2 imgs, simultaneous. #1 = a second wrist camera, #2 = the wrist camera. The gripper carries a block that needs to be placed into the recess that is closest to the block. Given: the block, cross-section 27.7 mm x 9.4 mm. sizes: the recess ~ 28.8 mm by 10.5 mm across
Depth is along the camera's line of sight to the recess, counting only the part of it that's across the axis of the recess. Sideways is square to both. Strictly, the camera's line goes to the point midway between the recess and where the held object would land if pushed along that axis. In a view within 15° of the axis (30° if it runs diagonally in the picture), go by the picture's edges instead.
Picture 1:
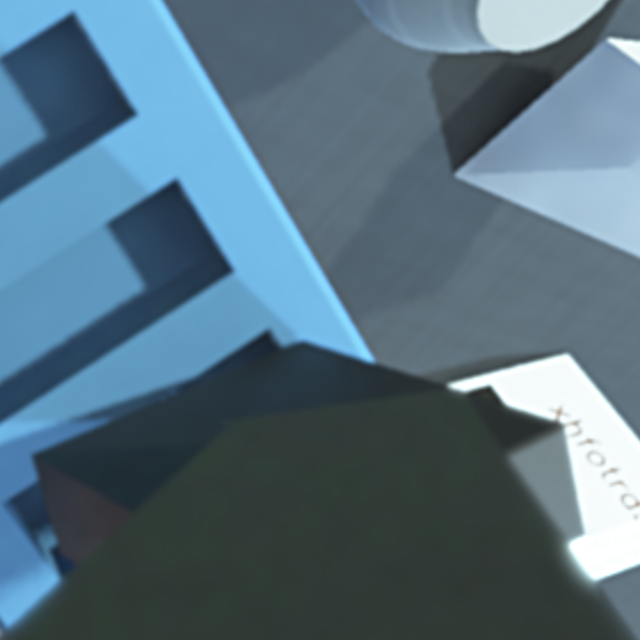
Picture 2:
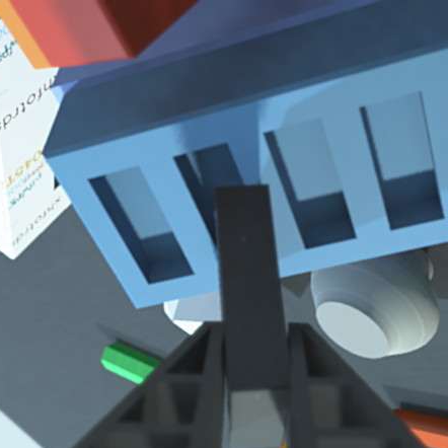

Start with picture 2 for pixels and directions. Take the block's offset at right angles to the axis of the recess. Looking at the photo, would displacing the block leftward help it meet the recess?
Yes
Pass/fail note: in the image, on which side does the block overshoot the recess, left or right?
Right
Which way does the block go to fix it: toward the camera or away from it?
Toward the camera, 1 mm.
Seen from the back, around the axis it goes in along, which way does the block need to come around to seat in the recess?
Counterclockwise
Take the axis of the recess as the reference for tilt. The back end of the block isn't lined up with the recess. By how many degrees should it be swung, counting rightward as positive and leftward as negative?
-6.7°
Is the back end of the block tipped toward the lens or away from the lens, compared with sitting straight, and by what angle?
Away from the lens, 15.0°
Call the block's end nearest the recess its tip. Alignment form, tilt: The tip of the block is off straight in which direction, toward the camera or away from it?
The tip is off straight by 15.0° toward the camera.
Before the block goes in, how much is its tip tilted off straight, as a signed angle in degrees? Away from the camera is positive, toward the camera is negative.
-15.0°
